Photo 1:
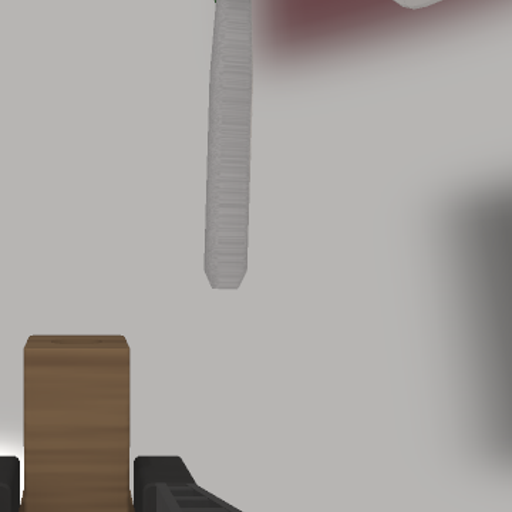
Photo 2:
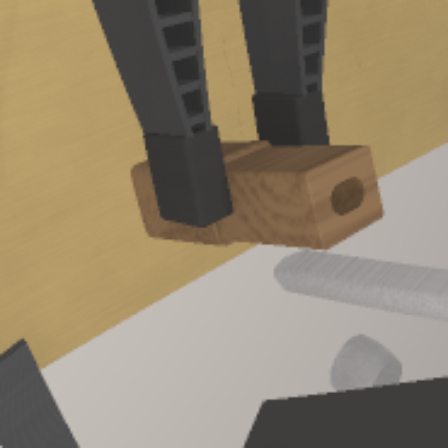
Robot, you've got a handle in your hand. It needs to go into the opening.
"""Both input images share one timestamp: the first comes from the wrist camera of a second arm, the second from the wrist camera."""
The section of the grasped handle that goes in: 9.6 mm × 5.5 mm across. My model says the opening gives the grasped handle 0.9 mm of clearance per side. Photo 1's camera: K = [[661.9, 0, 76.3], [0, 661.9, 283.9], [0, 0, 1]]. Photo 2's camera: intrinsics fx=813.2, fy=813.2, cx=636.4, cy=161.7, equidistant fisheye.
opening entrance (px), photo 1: (76, 341)
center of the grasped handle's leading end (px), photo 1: (224, 288)
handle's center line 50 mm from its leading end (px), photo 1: (232, 57)
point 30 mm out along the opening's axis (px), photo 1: (76, 202)
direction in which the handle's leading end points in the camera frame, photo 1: [-0.02, 1.00, 0.05]
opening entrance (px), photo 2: (347, 196)
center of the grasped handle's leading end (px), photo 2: (284, 268)
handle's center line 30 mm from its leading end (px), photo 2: (404, 288)
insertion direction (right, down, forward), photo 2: [-0.92, 0.00, 0.39]
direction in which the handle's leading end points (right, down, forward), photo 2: [-0.92, -0.04, 0.40]
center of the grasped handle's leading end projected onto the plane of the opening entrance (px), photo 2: (246, 263)
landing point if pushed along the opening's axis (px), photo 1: (224, 339)
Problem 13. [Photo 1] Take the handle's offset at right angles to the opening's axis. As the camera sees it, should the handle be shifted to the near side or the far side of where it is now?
the near side
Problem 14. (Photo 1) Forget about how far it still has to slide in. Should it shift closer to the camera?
Yes
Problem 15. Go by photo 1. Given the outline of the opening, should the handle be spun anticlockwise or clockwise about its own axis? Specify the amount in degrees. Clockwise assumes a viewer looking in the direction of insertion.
clockwise, 11°
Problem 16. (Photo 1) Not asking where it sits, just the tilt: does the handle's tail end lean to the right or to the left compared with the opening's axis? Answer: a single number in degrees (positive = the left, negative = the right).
-1
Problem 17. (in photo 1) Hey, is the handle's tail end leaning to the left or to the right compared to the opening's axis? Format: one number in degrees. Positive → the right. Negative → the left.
1
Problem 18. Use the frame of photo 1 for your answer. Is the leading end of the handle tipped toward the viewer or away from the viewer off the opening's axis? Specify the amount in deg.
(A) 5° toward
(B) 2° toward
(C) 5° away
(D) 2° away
B
